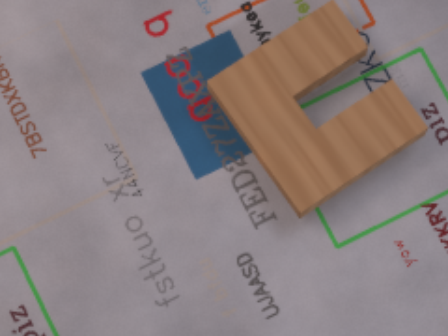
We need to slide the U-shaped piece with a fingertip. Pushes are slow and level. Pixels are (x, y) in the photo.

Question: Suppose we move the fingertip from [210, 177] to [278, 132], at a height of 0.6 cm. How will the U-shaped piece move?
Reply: It slides along with almost no turn.
